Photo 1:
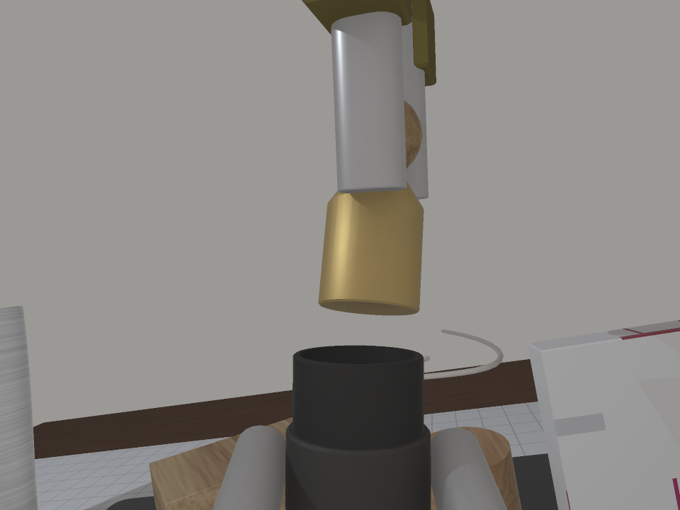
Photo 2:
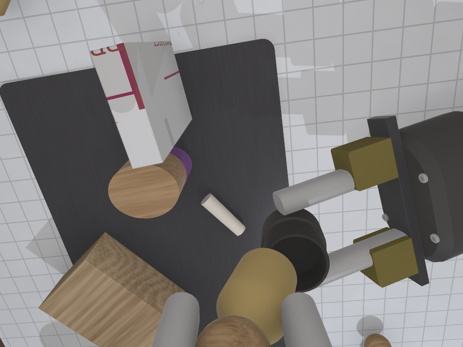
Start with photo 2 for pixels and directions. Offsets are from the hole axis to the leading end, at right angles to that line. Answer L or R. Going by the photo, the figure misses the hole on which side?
L

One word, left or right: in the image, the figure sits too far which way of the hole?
left

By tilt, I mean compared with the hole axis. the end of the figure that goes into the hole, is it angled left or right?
right

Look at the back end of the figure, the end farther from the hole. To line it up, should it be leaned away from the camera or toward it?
Away
